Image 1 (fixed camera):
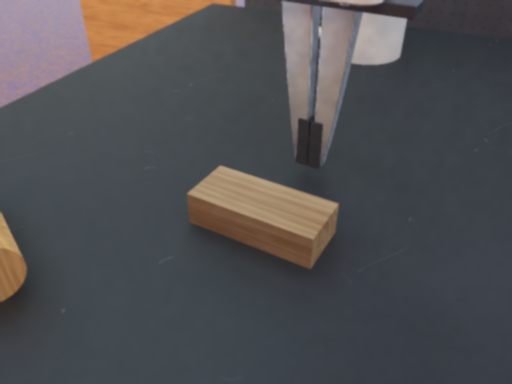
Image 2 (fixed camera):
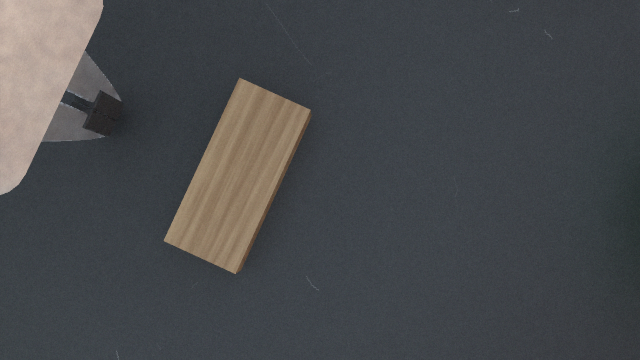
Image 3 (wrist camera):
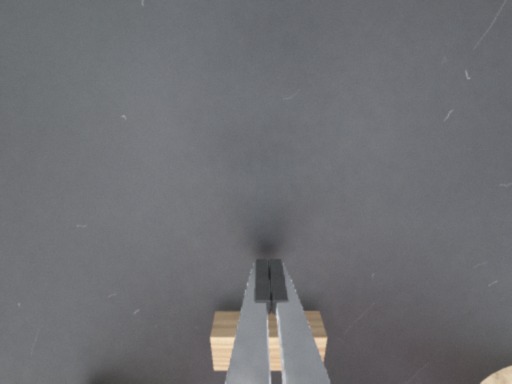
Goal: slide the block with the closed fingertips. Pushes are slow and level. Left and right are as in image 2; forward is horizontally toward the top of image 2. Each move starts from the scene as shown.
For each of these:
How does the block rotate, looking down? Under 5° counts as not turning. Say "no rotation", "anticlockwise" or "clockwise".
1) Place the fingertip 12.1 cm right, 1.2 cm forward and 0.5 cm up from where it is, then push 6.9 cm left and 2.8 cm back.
anticlockwise
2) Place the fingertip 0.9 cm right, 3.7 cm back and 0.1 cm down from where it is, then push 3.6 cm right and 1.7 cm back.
anticlockwise
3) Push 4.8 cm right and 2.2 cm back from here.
no rotation
